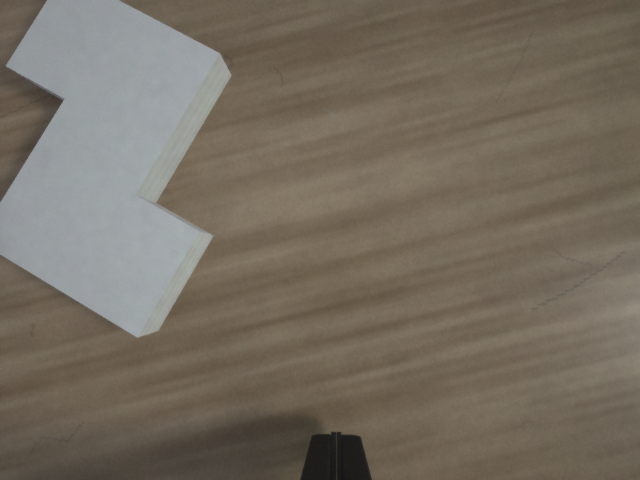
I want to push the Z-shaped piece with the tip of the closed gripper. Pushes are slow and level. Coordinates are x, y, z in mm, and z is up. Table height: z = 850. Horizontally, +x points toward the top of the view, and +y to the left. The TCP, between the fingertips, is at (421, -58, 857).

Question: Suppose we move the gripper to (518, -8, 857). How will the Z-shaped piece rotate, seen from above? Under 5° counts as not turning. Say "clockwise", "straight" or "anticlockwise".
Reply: anticlockwise

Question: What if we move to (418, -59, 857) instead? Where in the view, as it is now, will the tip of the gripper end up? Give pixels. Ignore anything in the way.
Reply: (337, 461)

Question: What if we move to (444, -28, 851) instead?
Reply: (221, 345)
